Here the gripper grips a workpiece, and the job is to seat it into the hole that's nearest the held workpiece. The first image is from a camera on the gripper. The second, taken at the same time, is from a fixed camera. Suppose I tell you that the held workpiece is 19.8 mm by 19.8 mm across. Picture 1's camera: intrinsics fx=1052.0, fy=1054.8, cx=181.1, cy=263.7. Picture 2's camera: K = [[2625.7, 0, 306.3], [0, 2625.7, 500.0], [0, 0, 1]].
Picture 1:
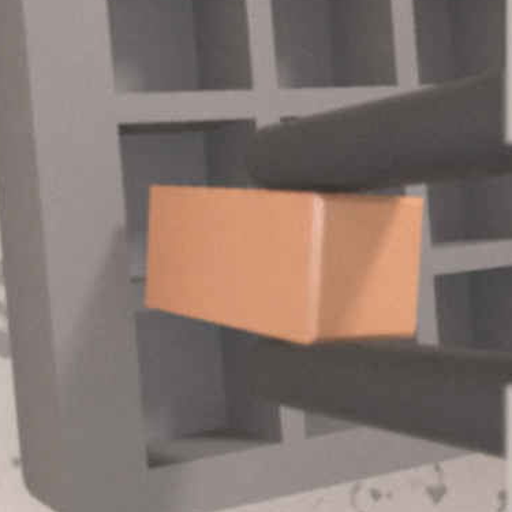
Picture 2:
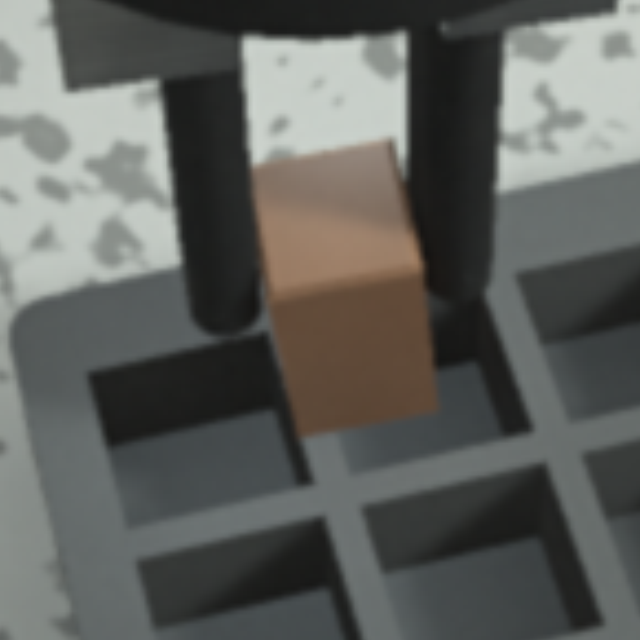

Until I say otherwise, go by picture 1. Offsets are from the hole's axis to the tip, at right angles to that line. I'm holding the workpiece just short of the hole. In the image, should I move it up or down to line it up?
up

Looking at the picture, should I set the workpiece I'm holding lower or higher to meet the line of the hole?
higher

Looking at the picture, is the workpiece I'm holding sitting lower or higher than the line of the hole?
lower

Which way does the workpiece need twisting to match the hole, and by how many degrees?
Counterclockwise, 5°

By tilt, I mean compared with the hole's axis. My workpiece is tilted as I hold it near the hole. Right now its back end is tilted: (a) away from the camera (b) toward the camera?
a

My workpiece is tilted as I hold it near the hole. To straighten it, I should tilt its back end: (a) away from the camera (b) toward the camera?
b

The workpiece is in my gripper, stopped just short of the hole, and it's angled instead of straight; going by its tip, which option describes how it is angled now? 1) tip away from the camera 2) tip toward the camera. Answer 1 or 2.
2

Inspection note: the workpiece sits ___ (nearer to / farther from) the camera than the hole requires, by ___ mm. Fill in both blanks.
Nearer to, 2.3 mm

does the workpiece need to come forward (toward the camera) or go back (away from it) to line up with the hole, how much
back, 2.3 mm

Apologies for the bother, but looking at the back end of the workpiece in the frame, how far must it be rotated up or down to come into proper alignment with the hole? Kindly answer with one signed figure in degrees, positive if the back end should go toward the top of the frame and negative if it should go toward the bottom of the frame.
+6°

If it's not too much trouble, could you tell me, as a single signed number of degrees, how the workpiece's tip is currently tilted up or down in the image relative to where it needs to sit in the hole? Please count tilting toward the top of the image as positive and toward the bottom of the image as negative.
+6°

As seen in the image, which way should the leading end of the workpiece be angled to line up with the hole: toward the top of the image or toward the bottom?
bottom
